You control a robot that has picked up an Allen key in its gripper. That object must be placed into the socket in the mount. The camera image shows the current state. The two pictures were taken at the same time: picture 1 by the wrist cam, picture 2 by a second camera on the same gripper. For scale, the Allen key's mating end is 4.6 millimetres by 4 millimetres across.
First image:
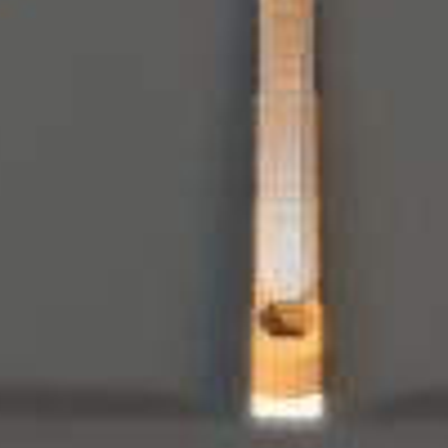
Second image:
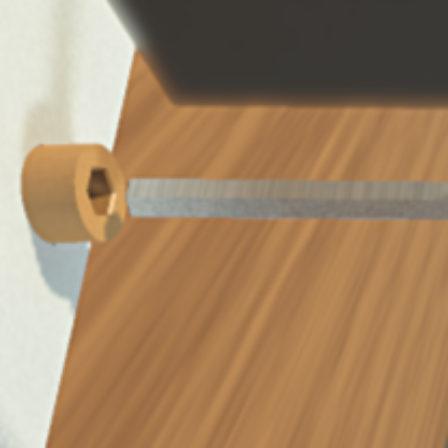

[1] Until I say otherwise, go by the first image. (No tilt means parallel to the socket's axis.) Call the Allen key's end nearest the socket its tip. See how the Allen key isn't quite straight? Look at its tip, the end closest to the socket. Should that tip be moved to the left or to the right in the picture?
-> Right

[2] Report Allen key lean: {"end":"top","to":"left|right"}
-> {"end":"top","to":"right"}

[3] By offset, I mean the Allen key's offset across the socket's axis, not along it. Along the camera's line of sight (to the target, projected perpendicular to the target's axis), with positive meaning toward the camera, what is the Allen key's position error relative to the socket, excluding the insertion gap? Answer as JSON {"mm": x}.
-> {"mm": -1.3}

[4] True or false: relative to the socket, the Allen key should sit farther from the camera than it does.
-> False
